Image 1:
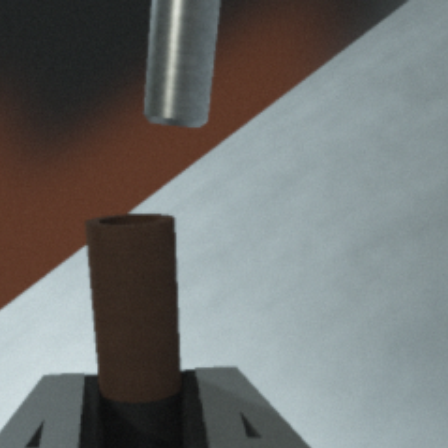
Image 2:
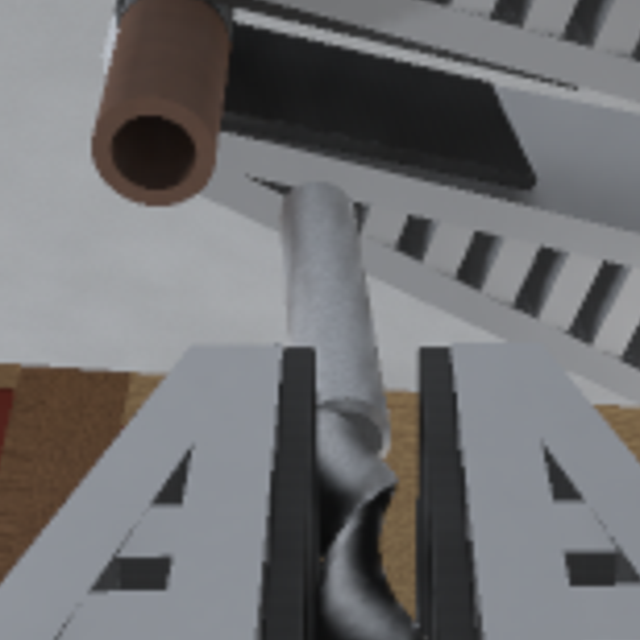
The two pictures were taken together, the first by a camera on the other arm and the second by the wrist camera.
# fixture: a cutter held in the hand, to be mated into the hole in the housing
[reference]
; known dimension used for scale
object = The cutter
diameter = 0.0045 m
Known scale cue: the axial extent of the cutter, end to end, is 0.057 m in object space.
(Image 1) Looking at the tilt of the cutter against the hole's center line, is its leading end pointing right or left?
left

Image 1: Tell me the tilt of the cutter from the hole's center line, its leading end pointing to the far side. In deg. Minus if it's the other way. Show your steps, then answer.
If it were straight, the cutter would be seen about 89° from end-on
It's seen about 88° from end-on
Its tail end leans 89 - 88 = 1° to the near side, so its leading end points to the far side
=> 1

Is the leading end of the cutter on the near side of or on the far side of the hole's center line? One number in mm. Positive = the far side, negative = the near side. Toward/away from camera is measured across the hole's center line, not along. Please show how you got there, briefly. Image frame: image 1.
Image 1: leading end at (174, 124), hole at (130, 219)
Image 2: leading end at (316, 213), hole at (153, 153)
Let g be the gap along the axis, d the offset away from image 1's camera, and s the offset to the right in image 1
s ≈ 3.8 mm
In image 1 it looks 6.2 mm out along the axis: 0.99 g + 0.13 d = 6.2
In image 2 it looks 9.9 mm across the axis (right is positive): -0.99 d + 0.11 s = 9.9
Solving: g = 7.5 mm, d = -9.6 mm
=> -9.6
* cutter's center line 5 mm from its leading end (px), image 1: (182, 43)
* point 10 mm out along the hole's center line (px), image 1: (121, 90)
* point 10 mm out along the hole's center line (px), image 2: (138, 239)
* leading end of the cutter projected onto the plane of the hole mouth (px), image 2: (319, 149)
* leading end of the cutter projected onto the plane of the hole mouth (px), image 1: (178, 235)
